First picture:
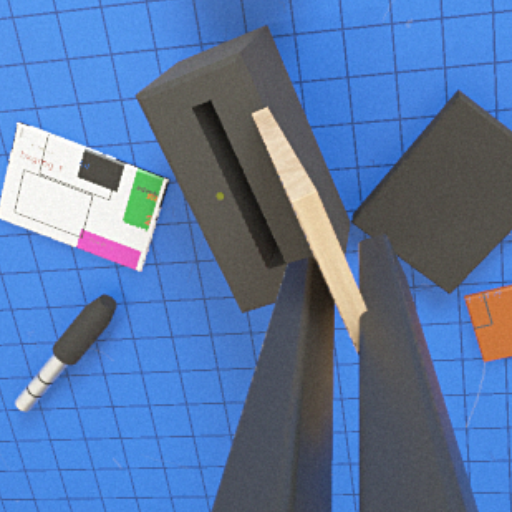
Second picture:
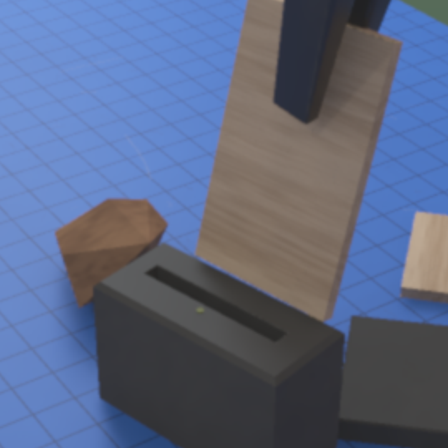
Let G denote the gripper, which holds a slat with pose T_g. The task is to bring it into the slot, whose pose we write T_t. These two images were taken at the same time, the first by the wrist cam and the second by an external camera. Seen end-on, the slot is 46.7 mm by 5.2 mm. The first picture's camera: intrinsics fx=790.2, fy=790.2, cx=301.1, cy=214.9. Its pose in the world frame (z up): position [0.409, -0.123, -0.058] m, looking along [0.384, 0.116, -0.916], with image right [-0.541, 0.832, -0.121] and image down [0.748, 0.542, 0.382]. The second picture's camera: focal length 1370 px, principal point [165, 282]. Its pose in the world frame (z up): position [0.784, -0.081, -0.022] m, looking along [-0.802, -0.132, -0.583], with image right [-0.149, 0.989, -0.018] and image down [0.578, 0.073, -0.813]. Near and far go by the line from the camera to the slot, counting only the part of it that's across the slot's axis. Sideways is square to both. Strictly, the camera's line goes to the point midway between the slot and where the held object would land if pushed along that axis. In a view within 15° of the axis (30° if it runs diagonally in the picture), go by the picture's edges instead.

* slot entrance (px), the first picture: [240, 188]
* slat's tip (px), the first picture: [295, 193]
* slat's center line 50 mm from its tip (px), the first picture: [329, 263]
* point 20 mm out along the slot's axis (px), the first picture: [223, 219]
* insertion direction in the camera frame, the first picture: [0.12, -0.38, 0.92]
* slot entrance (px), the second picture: [214, 301]
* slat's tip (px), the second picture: [261, 286]
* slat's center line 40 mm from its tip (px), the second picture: [292, 149]
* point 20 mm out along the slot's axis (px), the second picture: [214, 240]
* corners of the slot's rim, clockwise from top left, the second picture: [144, 273], [157, 265], [287, 332], [275, 341]
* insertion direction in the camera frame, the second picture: [0.02, 0.81, 0.58]
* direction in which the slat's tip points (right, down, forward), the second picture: [-0.18, 0.90, 0.41]
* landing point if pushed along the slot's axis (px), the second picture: [261, 288]
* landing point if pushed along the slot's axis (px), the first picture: [295, 192]

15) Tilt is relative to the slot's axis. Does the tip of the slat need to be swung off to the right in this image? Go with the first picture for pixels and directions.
Yes.

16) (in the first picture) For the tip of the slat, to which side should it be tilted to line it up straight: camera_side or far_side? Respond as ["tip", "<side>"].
["tip", "camera_side"]

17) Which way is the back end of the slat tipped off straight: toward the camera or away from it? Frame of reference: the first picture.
The back end is tipped toward the camera.
